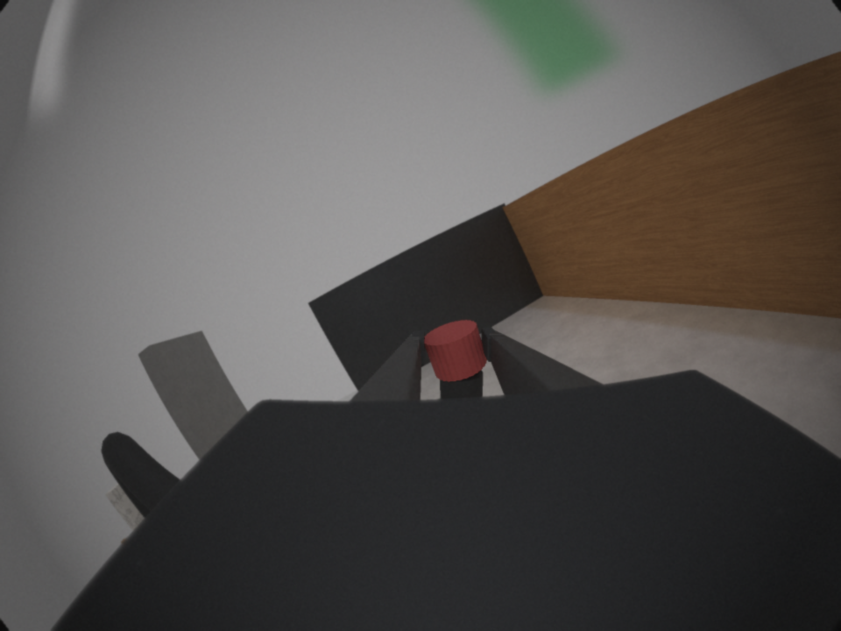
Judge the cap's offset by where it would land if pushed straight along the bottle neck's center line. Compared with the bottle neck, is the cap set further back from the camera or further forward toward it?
Further forward

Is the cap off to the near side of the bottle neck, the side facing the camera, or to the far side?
near

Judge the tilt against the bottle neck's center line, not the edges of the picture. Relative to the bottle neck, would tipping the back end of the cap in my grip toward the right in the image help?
Yes

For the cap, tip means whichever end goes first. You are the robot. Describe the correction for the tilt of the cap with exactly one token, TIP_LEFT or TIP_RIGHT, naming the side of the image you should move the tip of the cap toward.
TIP_LEFT

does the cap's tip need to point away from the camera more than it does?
no

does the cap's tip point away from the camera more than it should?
yes

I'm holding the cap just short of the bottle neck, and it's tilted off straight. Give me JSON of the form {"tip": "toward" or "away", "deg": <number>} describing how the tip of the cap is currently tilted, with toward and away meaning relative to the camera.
{"tip": "away", "deg": 7}
